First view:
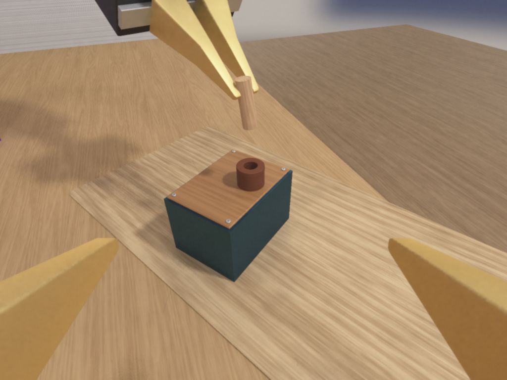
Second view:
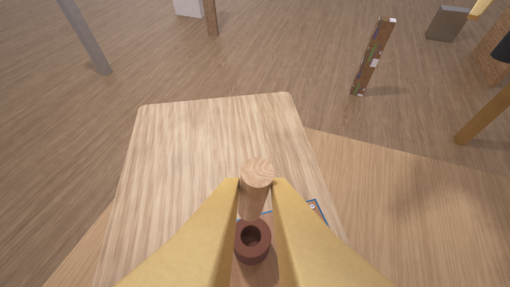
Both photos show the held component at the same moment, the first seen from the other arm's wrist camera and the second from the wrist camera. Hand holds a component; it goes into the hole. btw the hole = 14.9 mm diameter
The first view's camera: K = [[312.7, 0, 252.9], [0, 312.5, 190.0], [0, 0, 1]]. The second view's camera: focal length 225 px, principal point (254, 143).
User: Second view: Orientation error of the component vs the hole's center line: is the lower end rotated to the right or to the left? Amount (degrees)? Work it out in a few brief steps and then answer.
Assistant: Lower end at (249, 209)
30 mm back along its center line: (254, 187)
If it were straight, that would be at (248, 182)
The difference has a component of 5.4 px to the right
At about 2.13 px/mm, that's 5.4 / 2.13 = 2.5 mm
Its rear end leans asin(2.5 / 30) = 5° that way, so its lower end points to the left
So: left, 5°
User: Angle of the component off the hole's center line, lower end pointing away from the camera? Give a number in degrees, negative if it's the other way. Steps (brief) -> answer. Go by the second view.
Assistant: Lower end at (249, 209)
30 mm back along its center line: (254, 187)
If it were straight, that would be at (248, 182)
The difference has a component of 4.5 px nearer to the camera
At about 1.89 px/mm, that's 4.5 / 1.89 = 2.4 mm
Its rear end leans asin(2.4 / 30) = 5° that way, so its lower end points further from the camera
So: 5
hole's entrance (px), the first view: (250, 165)
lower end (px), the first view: (250, 126)
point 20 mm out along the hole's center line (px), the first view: (250, 148)
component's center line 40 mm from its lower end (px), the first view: (243, 84)
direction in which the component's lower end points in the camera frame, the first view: [0.13, 0.78, 0.62]
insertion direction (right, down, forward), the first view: [0.01, 0.78, 0.62]
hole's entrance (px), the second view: (250, 235)
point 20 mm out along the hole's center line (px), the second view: (250, 225)
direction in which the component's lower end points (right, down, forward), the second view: [-0.09, 0.58, 0.81]
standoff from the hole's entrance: 43.9 mm
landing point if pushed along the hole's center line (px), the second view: (250, 234)
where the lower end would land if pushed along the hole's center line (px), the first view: (251, 165)
